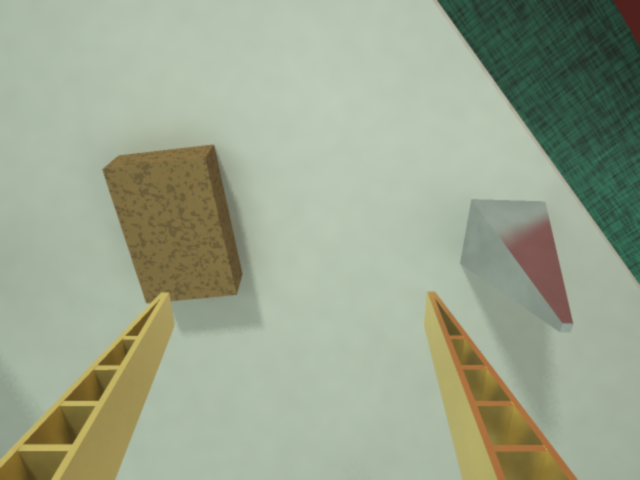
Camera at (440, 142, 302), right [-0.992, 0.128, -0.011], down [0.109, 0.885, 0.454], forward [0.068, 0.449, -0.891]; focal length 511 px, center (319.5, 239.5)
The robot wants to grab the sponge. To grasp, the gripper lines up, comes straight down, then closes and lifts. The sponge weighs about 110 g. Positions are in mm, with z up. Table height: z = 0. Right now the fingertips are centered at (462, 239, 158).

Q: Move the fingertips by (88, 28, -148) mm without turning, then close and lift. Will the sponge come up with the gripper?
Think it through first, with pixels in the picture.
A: Open fingertips: (110, 226) and (245, 225)
Their height above the table: 11 mm
Way in: clear.
The fingers overlap it by 15 mm from their tips.
Width at the pads: 61 mm
Once gripped, the pads press on it about 5° from head-on.
Weight: about 110 g
Center of mass: (178, 226), 1 mm horizontally from the middle of where it's gripped
The pads can hold that.
Answer: Yes
